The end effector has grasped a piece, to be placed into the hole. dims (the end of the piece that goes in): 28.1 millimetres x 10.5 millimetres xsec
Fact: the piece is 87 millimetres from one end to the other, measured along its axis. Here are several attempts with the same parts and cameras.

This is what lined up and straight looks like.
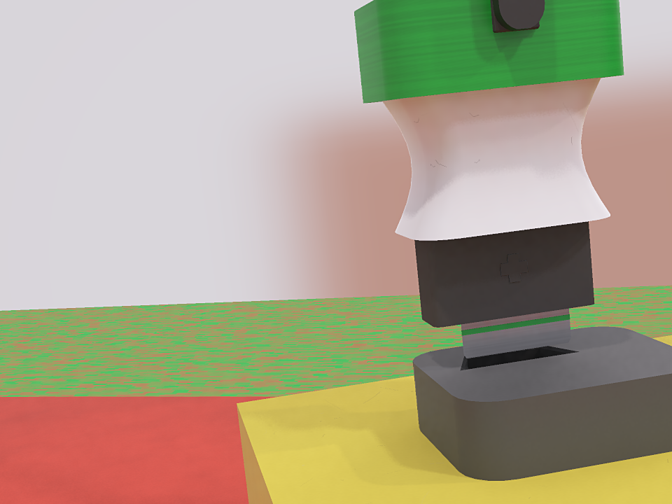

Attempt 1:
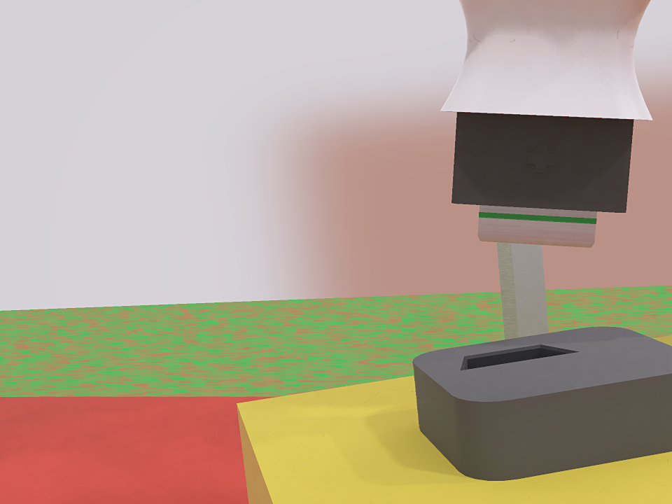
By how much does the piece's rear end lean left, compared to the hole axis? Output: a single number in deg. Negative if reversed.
-8
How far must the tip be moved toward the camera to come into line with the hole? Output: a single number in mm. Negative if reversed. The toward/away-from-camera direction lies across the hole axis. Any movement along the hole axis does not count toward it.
2.8
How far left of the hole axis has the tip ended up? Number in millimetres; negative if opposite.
-7.9
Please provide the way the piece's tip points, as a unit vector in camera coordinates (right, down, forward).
[-0.04, 0.99, 0.14]

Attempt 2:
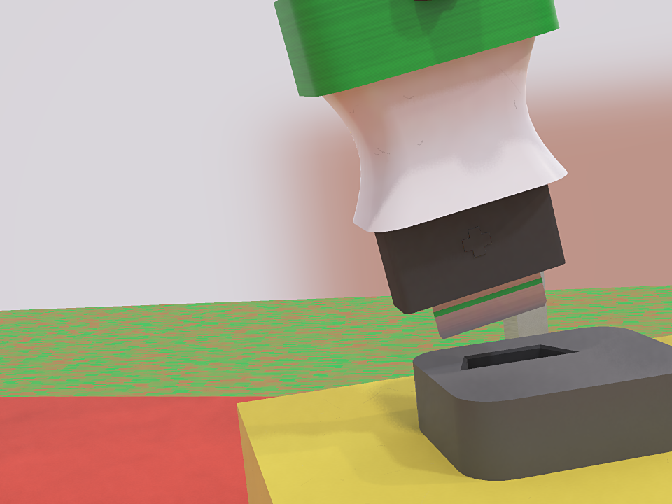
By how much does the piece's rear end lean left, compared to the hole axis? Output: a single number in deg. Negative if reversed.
8
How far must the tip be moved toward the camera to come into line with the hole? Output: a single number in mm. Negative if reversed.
-4.4
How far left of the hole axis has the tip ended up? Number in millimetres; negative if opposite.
5.1
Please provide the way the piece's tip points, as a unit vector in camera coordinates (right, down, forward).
[0.26, 0.94, 0.21]

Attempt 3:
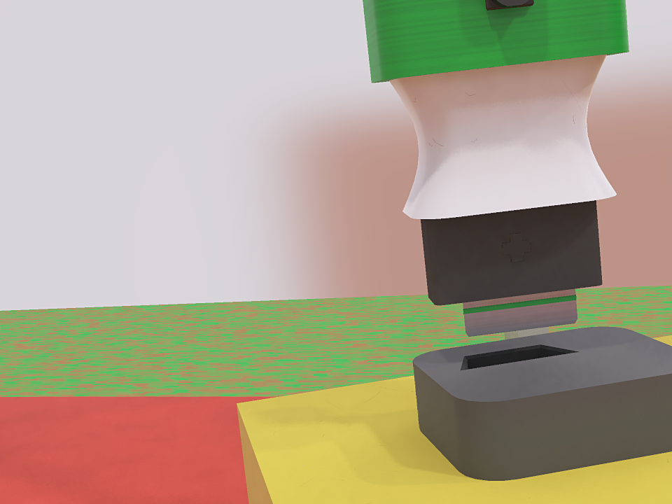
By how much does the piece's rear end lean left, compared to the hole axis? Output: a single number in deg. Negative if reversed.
0
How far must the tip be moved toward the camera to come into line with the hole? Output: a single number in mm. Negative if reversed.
0.7
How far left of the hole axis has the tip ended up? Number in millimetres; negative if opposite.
-2.0
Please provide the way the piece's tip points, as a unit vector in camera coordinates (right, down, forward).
[0.11, 0.98, 0.15]

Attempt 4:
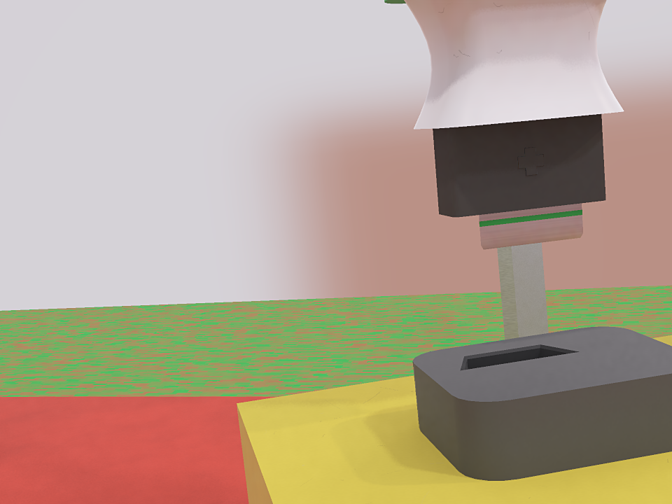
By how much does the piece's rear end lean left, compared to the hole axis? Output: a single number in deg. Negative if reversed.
-1
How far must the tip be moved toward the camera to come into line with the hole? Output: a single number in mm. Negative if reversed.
11.7
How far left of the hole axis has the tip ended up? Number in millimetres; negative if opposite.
-5.6
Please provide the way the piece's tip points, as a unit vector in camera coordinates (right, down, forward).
[0.09, 0.99, 0.13]

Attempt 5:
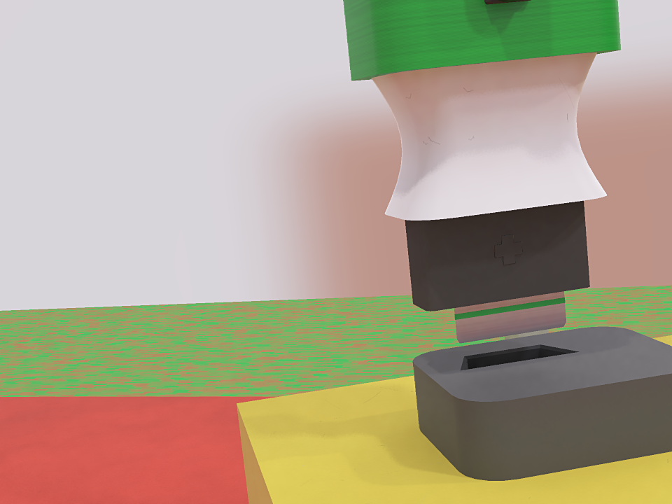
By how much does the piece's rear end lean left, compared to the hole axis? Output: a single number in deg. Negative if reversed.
0
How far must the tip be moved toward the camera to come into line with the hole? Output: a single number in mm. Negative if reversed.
-7.1
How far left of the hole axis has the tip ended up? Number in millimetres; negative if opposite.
1.3
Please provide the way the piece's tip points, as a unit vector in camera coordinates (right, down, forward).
[0.10, 0.99, 0.14]

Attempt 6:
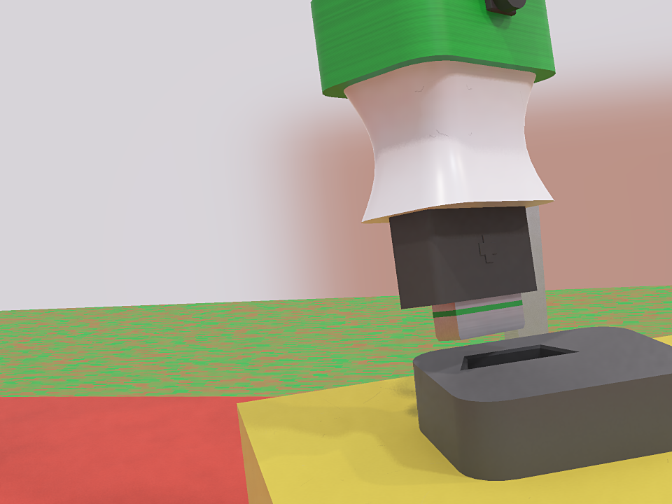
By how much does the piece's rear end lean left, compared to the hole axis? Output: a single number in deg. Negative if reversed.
3
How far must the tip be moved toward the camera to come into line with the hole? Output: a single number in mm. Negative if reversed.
-2.8
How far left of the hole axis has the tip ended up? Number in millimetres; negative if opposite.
8.1
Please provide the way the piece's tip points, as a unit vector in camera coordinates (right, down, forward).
[0.13, 0.99, -0.06]

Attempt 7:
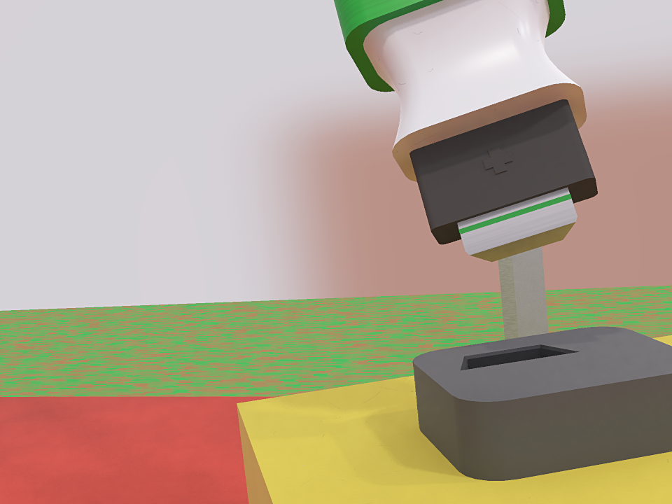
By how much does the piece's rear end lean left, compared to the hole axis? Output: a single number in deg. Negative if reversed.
12
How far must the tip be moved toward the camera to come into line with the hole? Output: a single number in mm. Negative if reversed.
-0.3
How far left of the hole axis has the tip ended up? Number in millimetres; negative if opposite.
-5.5
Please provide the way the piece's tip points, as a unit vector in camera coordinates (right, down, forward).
[0.21, 0.90, -0.37]
